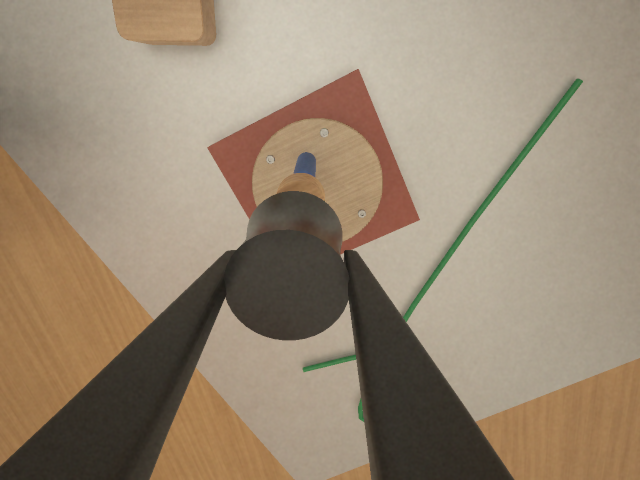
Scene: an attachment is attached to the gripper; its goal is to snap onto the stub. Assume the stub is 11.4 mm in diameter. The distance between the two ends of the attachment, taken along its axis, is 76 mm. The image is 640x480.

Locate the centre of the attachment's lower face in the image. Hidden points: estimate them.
x=301, y=196

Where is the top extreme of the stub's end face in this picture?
x=303, y=170

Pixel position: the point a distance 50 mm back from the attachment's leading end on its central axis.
x=293, y=244

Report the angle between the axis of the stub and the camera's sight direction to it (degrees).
14°

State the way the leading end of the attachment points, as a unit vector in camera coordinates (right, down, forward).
[0.00, -0.39, 0.92]

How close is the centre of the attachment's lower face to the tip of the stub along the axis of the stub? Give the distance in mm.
Unclear from nearly end-on: probably 13 to 32 mm. A look from the side would help.

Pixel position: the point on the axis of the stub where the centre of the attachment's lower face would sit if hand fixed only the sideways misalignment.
x=300, y=197

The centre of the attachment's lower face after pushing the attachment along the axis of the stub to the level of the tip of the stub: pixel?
x=303, y=180

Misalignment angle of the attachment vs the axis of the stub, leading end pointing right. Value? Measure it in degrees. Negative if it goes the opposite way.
0

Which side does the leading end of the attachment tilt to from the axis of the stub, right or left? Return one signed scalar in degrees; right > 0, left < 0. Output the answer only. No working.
0
